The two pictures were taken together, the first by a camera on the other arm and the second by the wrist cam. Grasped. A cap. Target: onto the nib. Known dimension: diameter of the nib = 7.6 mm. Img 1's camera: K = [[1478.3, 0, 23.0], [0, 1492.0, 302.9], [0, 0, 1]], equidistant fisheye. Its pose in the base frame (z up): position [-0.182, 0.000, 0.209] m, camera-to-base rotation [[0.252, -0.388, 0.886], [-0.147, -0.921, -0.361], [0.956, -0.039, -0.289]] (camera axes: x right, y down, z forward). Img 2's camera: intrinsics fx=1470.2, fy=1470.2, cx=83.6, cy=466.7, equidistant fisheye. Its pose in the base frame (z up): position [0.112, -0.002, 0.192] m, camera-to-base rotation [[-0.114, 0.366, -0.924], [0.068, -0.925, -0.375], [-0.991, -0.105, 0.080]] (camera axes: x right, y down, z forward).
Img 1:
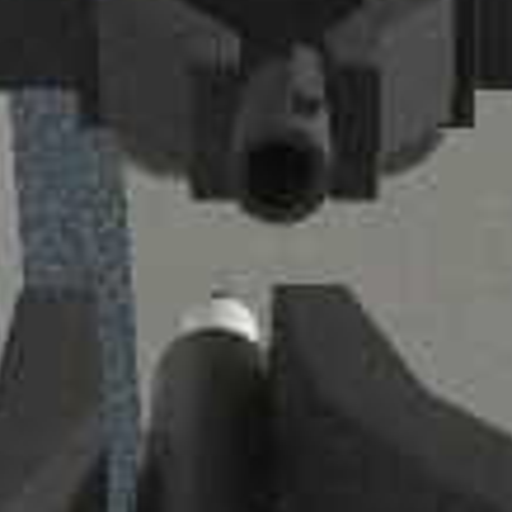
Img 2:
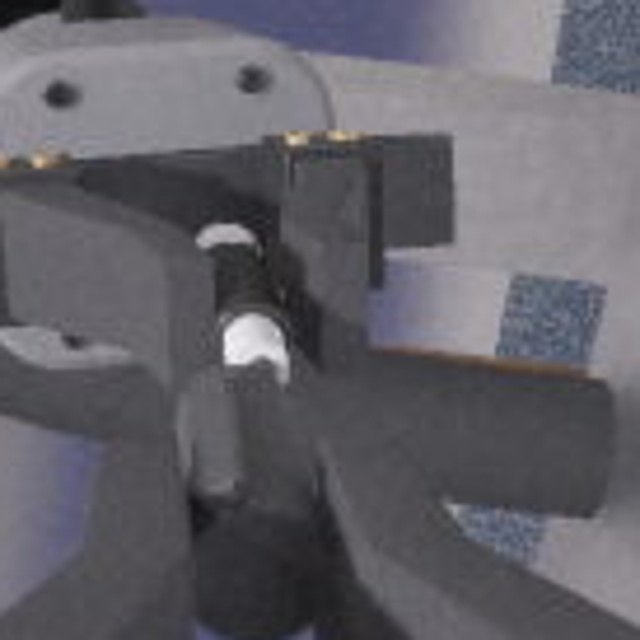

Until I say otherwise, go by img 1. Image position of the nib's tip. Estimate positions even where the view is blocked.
[221, 302]
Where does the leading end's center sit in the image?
[279, 175]
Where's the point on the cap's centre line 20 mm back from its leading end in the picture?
[282, 129]
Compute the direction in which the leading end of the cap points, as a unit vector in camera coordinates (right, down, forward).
[-0.18, 0.37, -0.91]
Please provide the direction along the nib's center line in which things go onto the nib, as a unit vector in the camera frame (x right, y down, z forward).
[-0.16, 0.38, -0.91]
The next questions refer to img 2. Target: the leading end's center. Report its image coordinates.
[235, 418]
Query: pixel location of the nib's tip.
[267, 390]
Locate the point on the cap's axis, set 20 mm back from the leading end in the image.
[247, 502]
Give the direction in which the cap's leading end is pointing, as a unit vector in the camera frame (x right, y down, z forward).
[0.04, -0.39, 0.92]
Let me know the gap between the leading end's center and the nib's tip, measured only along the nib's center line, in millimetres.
23.8
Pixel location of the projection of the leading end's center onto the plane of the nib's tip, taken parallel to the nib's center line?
[218, 346]
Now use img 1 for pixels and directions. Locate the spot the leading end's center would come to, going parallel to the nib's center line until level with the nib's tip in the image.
[280, 251]
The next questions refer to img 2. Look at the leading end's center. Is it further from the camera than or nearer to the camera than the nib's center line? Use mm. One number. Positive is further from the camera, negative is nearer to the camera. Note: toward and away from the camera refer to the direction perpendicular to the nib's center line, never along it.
-6.6
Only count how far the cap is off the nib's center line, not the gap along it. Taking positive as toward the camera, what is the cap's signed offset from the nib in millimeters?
+6.6 mm
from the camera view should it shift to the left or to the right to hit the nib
to the right
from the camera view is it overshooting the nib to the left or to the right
to the left
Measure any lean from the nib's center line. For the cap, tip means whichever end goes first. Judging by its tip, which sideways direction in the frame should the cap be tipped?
Left
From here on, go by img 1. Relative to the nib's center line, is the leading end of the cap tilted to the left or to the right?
Left
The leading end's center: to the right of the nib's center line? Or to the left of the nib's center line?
Right
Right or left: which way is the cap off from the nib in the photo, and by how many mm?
Right, 5.5 mm
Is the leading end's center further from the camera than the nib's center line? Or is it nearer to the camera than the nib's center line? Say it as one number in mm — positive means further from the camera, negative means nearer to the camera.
-5.5
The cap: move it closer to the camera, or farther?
Farther
